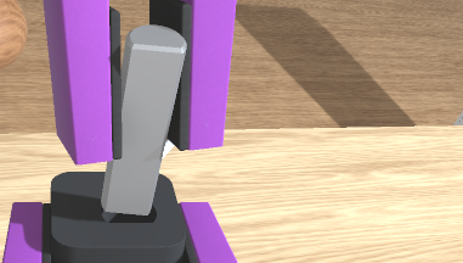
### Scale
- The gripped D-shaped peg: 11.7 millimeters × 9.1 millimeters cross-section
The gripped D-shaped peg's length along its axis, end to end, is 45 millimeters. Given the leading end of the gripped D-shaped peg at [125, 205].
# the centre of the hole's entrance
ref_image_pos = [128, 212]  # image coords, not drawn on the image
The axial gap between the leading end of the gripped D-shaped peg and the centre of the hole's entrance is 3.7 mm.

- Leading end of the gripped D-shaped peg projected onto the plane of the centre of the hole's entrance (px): [124, 218]
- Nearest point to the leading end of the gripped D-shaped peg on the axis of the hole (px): [129, 199]
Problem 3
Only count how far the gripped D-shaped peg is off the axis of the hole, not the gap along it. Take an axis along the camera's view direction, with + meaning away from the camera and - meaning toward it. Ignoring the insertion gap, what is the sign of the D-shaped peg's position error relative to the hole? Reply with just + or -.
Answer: -
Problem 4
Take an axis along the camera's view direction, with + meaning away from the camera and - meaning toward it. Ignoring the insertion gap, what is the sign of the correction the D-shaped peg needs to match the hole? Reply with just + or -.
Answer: +
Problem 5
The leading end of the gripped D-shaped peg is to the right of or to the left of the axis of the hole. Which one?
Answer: Left
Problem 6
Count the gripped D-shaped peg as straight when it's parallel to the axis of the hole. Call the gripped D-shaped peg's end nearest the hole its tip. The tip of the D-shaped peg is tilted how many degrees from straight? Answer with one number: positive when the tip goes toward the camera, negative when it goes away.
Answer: -9°
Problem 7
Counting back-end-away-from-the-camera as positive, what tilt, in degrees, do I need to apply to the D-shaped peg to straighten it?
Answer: 9 degrees
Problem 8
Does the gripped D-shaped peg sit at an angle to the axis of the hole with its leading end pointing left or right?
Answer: Left
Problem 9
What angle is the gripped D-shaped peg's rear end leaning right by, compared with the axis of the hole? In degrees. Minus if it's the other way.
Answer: +5
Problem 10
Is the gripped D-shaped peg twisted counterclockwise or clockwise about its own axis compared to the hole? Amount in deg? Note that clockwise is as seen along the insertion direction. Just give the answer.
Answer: Clockwise, 4°
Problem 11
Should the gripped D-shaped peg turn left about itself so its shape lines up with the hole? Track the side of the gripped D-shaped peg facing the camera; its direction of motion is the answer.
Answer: No
